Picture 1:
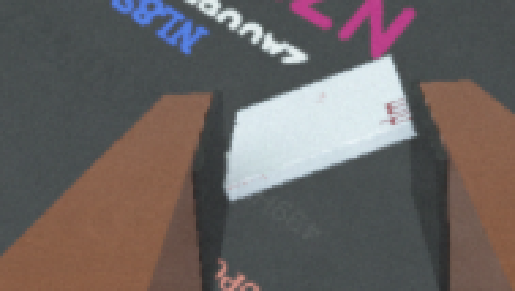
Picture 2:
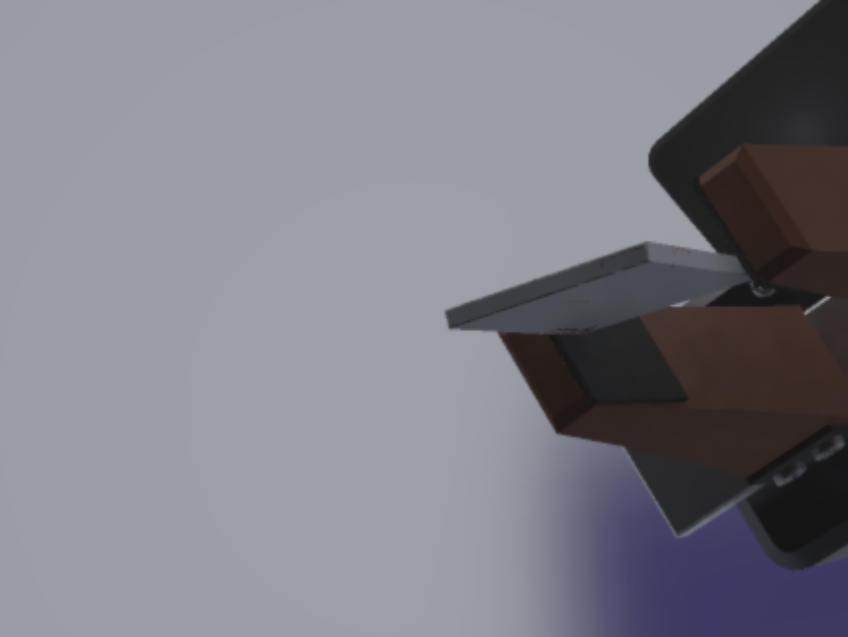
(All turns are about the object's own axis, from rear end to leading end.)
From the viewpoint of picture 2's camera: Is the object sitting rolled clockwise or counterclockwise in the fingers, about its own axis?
Clockwise
